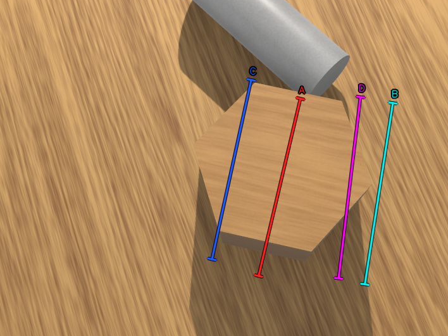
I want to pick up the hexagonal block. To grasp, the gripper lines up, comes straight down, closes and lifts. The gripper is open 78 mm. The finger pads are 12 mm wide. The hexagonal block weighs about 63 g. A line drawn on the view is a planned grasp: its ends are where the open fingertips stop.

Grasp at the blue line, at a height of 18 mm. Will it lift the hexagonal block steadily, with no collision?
Yes.
